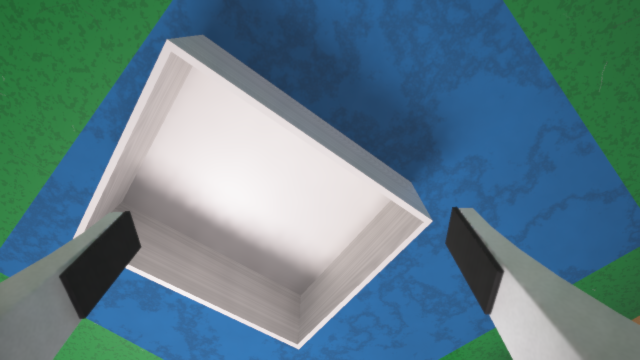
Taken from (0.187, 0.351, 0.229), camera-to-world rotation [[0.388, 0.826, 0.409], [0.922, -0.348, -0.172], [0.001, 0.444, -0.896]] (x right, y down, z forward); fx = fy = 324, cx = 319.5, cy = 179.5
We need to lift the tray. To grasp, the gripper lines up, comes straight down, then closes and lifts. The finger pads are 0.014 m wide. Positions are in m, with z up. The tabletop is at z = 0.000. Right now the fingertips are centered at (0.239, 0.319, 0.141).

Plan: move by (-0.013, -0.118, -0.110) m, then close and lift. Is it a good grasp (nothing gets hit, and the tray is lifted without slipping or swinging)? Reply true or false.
true
